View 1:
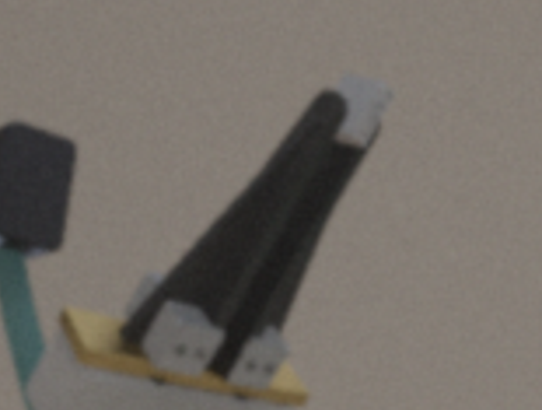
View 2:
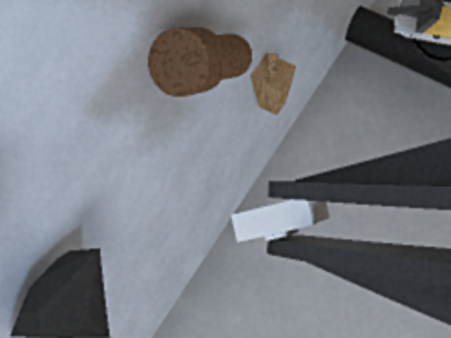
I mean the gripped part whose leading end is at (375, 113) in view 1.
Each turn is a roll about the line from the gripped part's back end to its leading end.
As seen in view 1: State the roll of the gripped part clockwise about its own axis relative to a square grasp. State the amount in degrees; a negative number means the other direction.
15
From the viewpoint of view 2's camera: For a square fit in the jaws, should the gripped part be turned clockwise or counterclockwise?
Clockwise
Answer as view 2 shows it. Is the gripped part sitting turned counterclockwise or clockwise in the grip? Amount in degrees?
15 degrees counterclockwise
